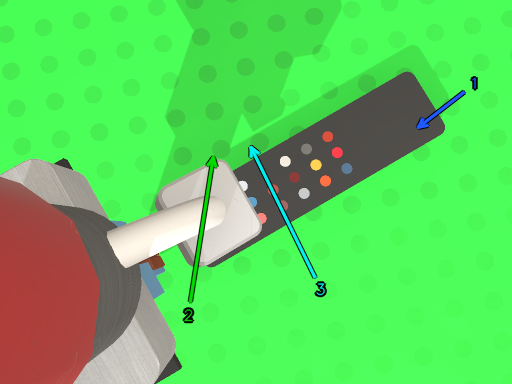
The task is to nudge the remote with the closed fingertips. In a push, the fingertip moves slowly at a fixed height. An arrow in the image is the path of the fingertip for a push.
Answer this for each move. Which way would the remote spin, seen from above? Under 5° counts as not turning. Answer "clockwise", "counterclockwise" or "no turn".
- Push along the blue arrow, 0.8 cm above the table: no turn
